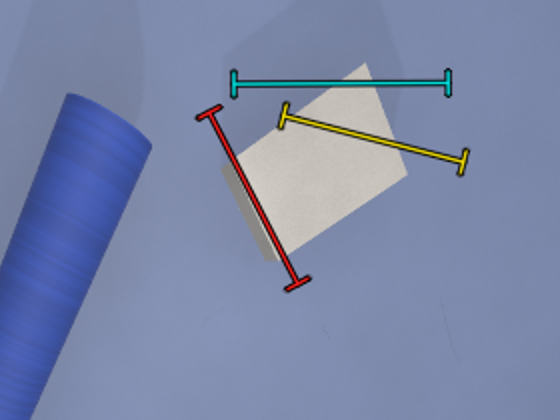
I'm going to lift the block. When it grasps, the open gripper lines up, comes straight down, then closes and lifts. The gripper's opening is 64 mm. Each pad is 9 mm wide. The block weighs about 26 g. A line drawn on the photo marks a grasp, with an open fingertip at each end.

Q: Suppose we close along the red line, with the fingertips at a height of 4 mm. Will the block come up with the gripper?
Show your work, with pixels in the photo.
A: Open fingertips: (209, 112) and (297, 283)
Way in: clear.
The fingers overlap it by 14 mm from their tips.
Width at the pads: 34 mm
Once gripped, the pads press on it head-on.
Weight: about 26 g
Center of mass: (310, 171), 19 mm horizontally from the middle of where it's gripped
The pads can hold that.
Answer: Yes.
